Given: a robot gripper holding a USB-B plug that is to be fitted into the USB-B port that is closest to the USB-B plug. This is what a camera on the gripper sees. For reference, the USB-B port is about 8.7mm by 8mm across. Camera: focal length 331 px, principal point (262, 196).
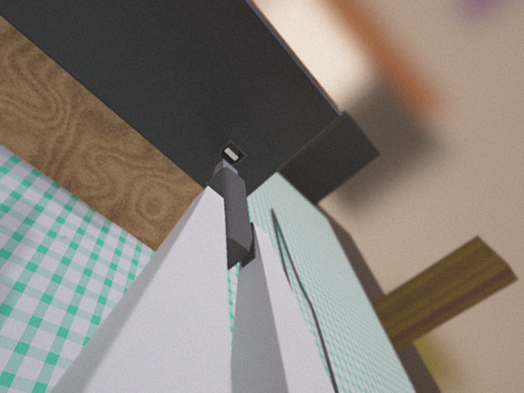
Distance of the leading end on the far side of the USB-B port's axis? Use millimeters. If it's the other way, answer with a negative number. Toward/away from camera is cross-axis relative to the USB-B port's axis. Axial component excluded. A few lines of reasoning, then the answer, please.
Leading end at (224, 170), USB-B port at (231, 154)
Gap along the axis ≈ 10.7 mm
Pushed straight in, it lands at (225, 160)
Its miss has a component of 6.5 px to the far side
Scale that way ≈ 2.11 px/mm
Offset = 6.5 / 2.11 = 3.1 mm
So: 3.1

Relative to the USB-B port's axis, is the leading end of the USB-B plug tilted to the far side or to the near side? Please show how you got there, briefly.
If it were straight, the USB-B plug would be seen about 24° from end-on
It's seen about 27° from end-on
Its rear end leans 27 - 24 = 3° to the far side, so its leading end points to the near side
So: Near side

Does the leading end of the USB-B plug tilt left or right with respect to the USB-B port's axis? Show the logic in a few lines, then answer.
Leading end at (224, 170)
50 mm back along its center line: (227, 248)
If it were straight, that would be at (218, 241)
The difference has a component of 9.5 px right
At about 3.52 px/mm, that's 9.5 / 3.52 = 2.7 mm
Its rear end leans asin(2.7 / 50) = 3° that way, so its leading end points left
So: Left

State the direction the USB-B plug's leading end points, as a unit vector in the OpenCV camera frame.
[-0.11, -0.52, 0.85]
